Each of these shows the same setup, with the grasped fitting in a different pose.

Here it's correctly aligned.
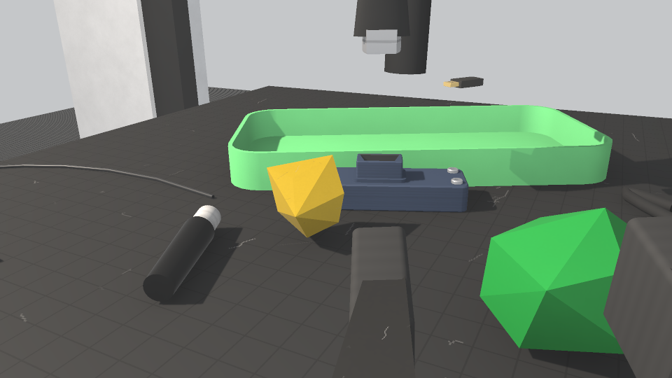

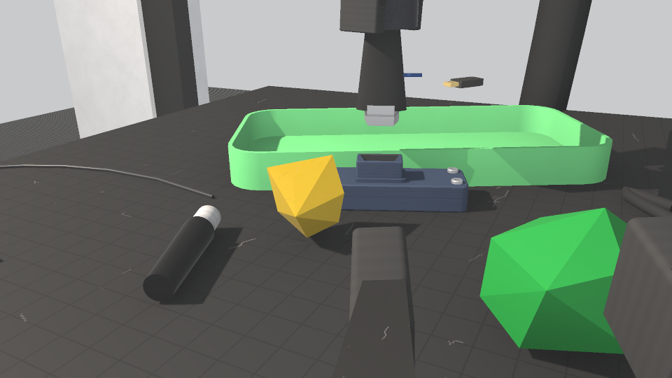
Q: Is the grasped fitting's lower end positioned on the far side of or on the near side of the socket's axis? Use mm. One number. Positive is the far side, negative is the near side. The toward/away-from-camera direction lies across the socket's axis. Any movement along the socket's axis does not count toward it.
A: 18
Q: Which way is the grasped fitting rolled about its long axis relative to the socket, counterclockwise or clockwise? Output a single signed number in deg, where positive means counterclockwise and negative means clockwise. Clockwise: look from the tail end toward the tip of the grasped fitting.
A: -3
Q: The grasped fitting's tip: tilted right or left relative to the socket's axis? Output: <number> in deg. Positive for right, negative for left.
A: 0
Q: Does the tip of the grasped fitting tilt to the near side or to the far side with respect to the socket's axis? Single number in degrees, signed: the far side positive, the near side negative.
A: 3
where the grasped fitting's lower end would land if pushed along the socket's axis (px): (380, 147)
